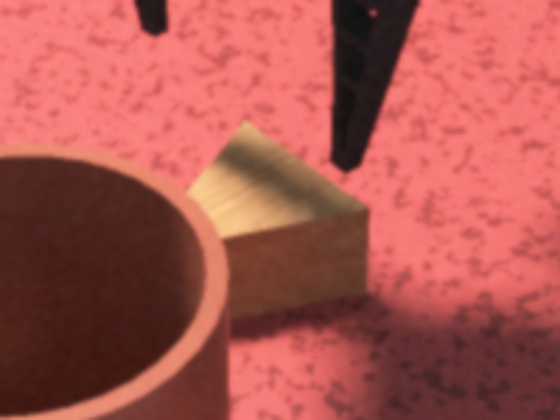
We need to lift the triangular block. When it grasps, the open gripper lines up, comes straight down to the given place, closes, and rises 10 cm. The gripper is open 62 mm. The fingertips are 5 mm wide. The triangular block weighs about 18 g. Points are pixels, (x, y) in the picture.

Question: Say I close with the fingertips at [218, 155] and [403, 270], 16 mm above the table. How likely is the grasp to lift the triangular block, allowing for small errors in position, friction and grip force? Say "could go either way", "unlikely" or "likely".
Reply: could go either way
